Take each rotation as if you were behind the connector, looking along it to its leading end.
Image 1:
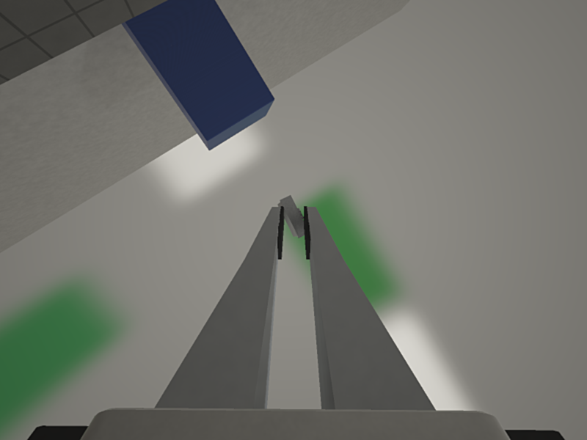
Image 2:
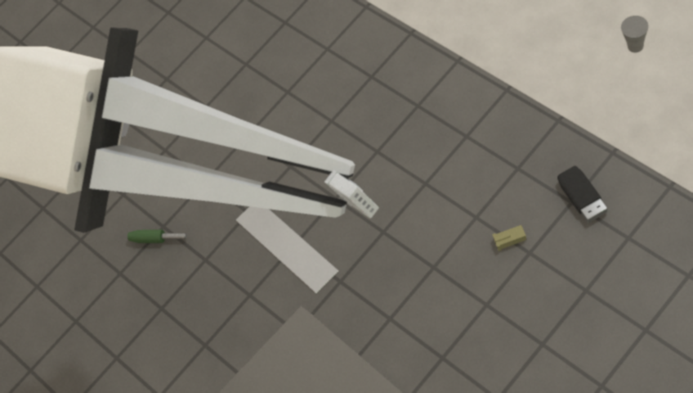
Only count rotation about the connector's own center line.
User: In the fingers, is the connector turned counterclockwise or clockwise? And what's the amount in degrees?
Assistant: Counterclockwise, 27°
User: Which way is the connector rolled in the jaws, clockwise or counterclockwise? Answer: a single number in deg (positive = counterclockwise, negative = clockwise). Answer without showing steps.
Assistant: 27
